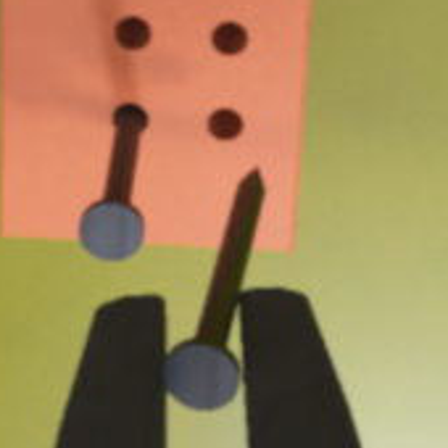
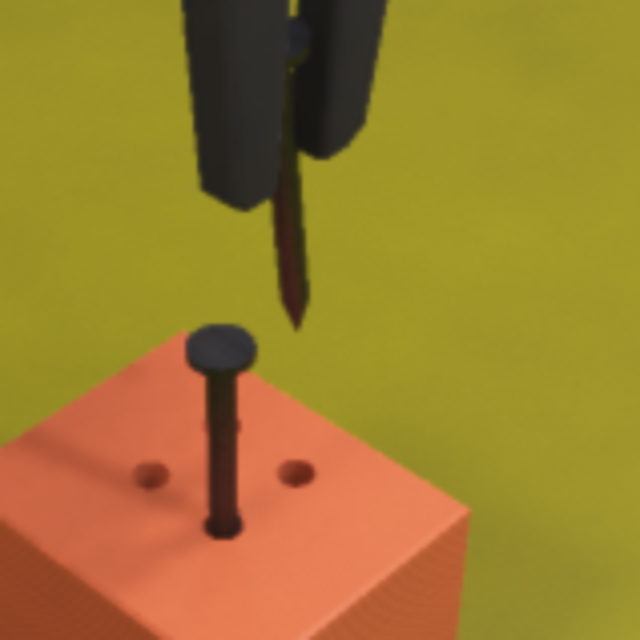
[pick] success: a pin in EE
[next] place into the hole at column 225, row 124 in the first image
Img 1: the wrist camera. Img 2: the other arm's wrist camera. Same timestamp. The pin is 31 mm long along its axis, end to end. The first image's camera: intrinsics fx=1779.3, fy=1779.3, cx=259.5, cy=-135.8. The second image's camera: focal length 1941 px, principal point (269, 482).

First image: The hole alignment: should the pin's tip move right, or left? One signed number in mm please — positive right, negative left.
-3.2

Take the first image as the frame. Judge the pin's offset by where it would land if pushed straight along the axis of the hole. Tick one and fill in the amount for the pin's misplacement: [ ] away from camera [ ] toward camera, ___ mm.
Toward camera, 2.9 mm

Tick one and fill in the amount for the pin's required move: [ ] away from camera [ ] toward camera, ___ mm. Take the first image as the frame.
Away from camera, 2.9 mm
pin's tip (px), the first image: (257, 167)
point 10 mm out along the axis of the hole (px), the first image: (221, 176)
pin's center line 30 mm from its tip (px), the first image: (202, 370)
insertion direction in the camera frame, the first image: [0.01, -0.34, 0.94]
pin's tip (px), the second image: (297, 329)
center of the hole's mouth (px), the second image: (295, 473)
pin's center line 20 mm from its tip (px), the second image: (282, 150)
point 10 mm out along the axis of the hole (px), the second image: (297, 389)
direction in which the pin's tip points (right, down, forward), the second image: [0.07, 0.65, 0.76]
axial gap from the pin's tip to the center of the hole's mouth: 13.2 mm
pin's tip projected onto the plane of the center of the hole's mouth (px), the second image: (295, 440)
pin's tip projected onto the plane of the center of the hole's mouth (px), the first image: (258, 99)

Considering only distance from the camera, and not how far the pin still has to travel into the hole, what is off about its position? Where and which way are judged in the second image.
It is too far from the camera

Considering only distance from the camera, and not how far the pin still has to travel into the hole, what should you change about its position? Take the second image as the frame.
Move it closer to the camera
